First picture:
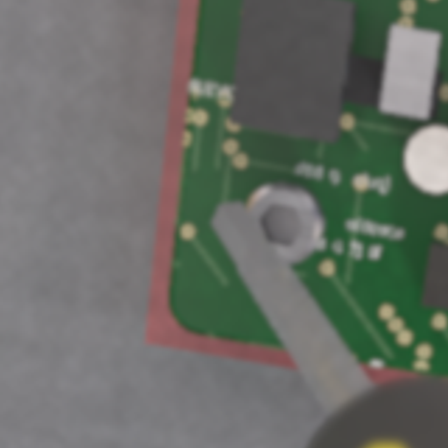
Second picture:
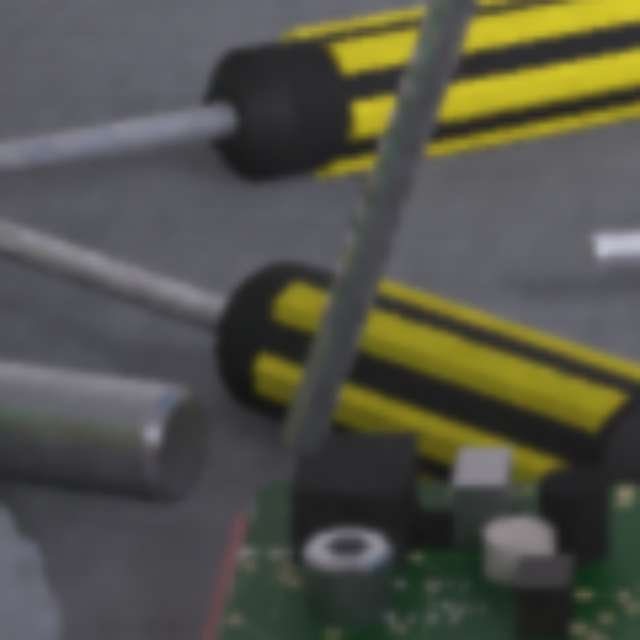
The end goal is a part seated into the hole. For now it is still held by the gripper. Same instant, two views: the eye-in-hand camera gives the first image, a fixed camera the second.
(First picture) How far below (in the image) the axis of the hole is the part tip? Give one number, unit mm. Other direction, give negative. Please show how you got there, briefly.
Leading end at [231, 220], hole at [281, 225]
Gap along the axis ≈ 7.4 mm
Pushed straight in, it lands at [242, 213]
Its miss has a component of 11.7 px toward the top of the picture
Scale that way ≈ 13.67 px/mm
Offset = 11.7 / 13.67 = 0.9 mm
=> -0.9
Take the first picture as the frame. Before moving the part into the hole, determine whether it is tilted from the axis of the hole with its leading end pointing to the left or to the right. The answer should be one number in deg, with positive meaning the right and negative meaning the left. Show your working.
Leading end at [231, 220]
30 mm back along its center line: [326, 364]
If it were straight, that would be at [171, 258]
The difference has a component of 145.4 px to the right
At about 17.19 px/mm, that's 145.4 / 17.19 = 8.5 mm
Its back end leans asin(8.5 / 30) = 16° that way, so its leading end points to the left
=> -16
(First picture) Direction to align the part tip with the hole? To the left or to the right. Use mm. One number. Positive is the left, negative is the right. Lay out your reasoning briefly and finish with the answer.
Leading end at [231, 220], hole at [281, 225]
Gap along the axis ≈ 7.4 mm
Pushed straight in, it lands at [242, 213]
Its miss has a component of 38.0 px to the left
Scale that way ≈ 13.16 px/mm
Offset = 38.0 / 13.16 = 2.9 mm
=> -2.9
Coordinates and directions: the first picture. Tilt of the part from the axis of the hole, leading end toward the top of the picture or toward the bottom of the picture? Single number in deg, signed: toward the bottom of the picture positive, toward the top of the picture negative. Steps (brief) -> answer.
Leading end at [231, 220]
30 mm back along its center line: [326, 364]
If it were straight, that would be at [171, 258]
The difference has a component of 110.1 px toward the bottom of the picture
At about 17.55 px/mm, that's 110.1 / 17.55 = 6.3 mm
Its back end leans asin(6.3 / 30) = 12° that way, so its leading end points toward the top of the picture
=> -12
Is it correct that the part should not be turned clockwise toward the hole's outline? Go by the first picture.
No
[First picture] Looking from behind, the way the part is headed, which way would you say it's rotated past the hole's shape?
Counterclockwise.
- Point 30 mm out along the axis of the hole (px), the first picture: [237, 262]
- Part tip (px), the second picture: [301, 443]
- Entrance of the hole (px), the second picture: [347, 546]
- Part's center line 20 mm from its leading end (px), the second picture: [384, 202]
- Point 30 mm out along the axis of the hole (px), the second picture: [336, 130]
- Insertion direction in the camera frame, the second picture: [0.04, 0.88, 0.47]
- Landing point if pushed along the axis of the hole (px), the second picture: [304, 543]
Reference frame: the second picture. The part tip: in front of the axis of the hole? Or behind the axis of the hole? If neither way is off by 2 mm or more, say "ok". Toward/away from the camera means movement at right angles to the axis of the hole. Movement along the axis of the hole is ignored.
ok
